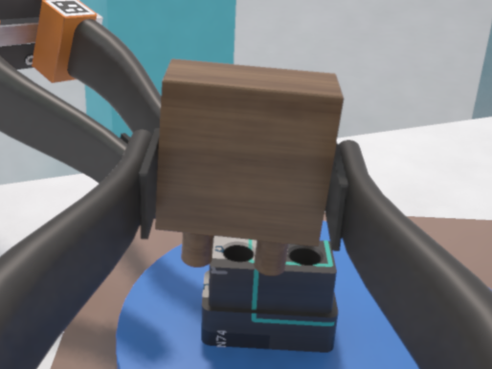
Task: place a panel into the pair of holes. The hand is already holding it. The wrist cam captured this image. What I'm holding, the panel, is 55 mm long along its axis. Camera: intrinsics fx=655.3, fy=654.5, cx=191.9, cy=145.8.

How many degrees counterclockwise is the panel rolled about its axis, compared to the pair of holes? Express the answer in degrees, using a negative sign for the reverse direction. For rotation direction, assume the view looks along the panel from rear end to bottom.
-1
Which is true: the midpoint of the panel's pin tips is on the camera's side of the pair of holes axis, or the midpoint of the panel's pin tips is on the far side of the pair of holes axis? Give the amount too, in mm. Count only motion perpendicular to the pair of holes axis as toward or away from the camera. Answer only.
Camera's side, 18 mm
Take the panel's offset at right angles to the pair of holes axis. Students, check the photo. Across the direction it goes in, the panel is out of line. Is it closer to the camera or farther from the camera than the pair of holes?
Closer
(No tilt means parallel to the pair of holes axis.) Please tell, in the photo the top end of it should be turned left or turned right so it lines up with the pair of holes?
left
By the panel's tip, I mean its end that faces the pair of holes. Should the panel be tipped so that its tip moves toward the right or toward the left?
Its tip should move toward the right.
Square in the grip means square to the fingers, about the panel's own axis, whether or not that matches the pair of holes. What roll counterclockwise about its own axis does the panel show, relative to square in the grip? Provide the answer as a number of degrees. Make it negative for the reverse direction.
0
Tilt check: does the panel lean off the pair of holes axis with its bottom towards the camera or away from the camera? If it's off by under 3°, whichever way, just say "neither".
neither
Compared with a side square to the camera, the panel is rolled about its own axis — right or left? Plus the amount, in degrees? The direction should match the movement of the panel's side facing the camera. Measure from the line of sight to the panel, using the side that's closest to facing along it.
Right, 1°
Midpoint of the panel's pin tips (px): (232,263)
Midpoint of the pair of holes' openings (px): (271,253)
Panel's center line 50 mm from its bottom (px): (250,95)
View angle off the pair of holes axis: 56°
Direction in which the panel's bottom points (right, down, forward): [-0.06, 0.90, 0.42]
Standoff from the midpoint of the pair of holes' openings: 8 mm
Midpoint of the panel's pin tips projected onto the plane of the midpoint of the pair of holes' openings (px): (231,286)
